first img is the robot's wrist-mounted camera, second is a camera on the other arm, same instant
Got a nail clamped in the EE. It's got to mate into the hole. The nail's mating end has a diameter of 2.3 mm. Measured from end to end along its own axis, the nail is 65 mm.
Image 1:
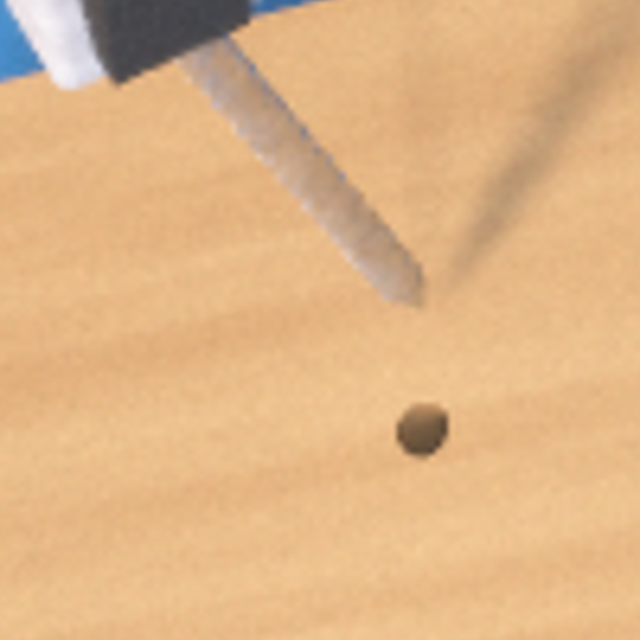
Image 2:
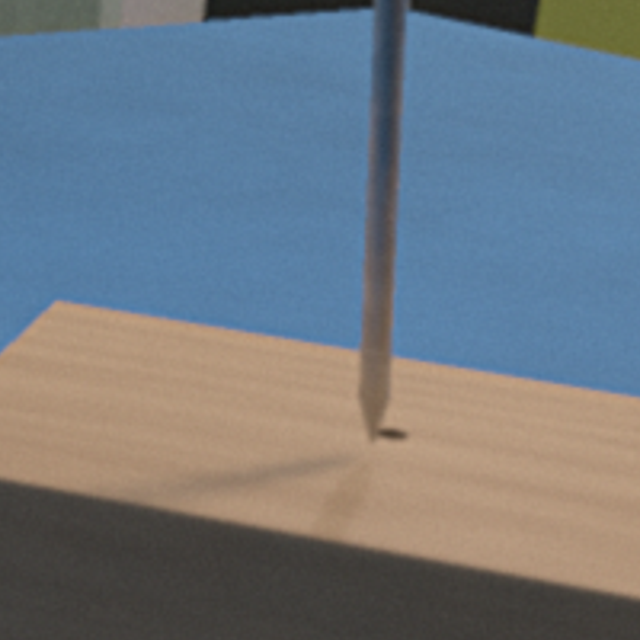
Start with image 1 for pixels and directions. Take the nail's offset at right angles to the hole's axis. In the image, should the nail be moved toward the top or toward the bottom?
Bottom

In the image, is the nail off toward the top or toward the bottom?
Top

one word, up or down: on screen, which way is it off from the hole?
up

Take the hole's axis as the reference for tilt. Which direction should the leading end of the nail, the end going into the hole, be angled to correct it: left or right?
right

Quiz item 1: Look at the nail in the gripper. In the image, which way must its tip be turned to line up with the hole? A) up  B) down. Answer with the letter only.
A

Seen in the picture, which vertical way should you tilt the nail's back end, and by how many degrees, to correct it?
Down, 3°

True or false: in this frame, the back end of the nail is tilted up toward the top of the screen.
True
